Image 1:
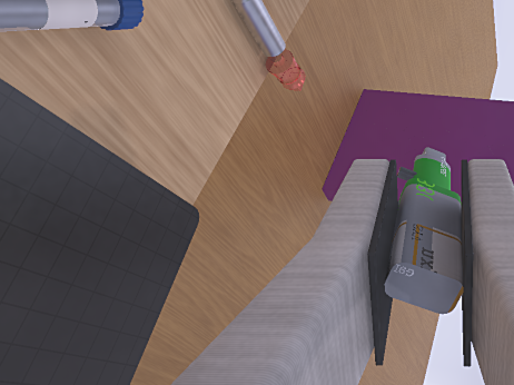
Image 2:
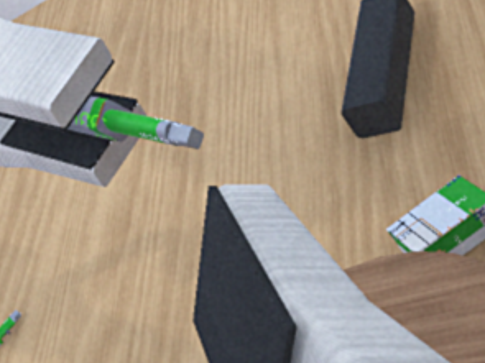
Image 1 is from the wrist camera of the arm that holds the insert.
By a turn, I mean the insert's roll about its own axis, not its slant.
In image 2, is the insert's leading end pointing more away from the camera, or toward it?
toward
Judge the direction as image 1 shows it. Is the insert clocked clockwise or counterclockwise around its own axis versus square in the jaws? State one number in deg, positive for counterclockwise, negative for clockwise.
-23
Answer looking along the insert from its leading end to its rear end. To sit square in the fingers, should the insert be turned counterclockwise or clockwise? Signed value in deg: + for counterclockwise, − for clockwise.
-23
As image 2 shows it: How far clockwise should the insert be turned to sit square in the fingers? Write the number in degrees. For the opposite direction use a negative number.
23
